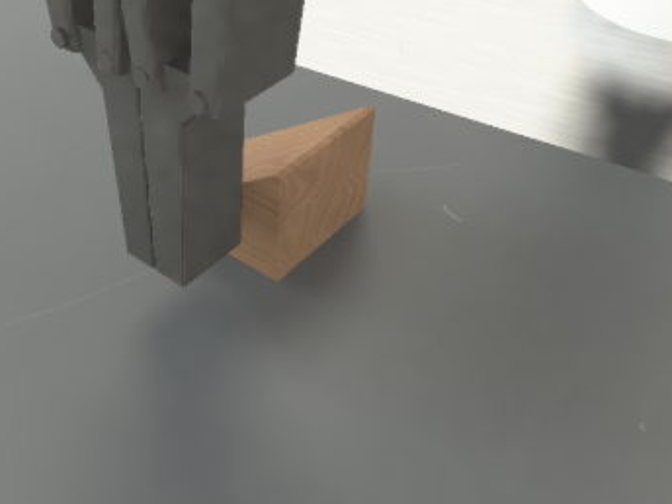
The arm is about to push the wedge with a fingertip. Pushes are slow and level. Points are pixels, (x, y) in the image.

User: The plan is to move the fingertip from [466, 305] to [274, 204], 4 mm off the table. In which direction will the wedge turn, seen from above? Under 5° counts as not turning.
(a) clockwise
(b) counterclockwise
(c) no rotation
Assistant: c

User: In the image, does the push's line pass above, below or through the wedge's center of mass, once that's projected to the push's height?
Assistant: Through it

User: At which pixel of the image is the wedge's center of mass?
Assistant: [277, 184]

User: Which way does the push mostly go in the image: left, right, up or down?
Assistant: left
